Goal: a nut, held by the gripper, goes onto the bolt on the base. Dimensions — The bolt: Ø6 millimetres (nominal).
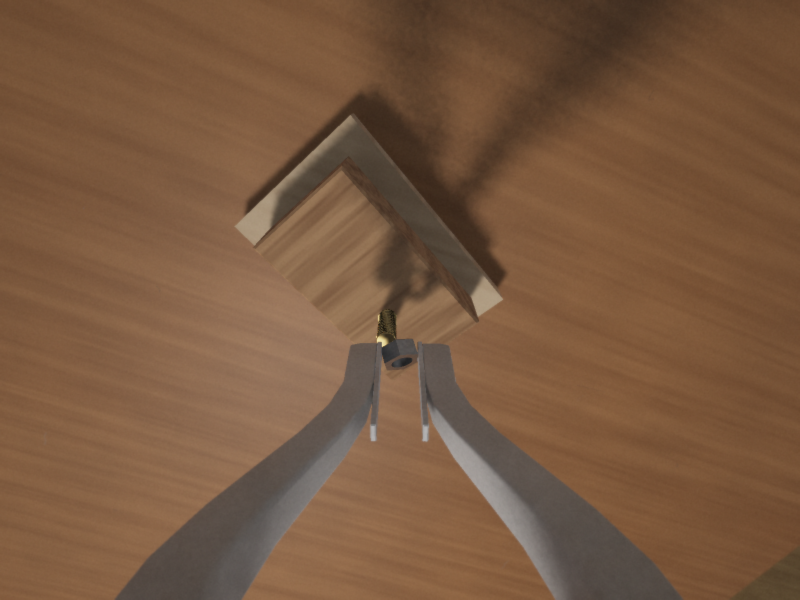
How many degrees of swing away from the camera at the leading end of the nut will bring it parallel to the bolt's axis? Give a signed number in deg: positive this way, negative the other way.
32

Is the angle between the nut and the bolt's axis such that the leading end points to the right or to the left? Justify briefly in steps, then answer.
Leading end at (397, 346)
10 mm back along its center line: (406, 378)
If it were straight, that would be at (397, 367)
The difference has a component of 10.1 px to the right
At about 3.67 px/mm, that's 10.1 / 3.67 = 2.8 mm
Its back end leans asin(2.8 / 10) = 16° that way, so its leading end points to the left
Answer: left

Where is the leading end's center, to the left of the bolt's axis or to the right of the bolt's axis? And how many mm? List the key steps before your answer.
Leading end at (397, 346), bolt at (386, 341)
Gap along the axis ≈ 3.0 mm
Pushed straight on, it lands at (397, 340)
Its miss has a component of 11.3 px to the right
Scale that way ≈ 3.39 px/mm
Offset = 11.3 / 3.39 = 3.3 mm
Answer: right, 3.3 mm

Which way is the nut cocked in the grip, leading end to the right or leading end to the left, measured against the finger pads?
left

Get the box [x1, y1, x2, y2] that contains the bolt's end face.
[376, 332, 396, 349]

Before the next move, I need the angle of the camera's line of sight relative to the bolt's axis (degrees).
33°
